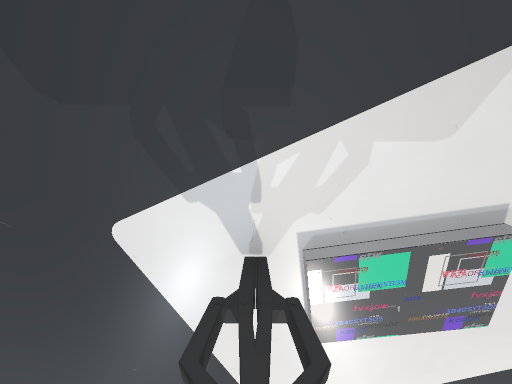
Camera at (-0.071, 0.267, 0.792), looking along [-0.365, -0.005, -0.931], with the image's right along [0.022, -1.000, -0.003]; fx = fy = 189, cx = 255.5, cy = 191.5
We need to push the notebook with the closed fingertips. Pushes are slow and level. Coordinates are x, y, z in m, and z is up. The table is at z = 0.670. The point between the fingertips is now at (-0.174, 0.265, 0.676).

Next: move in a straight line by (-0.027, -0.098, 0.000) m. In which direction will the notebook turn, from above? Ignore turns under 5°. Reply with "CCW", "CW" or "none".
none
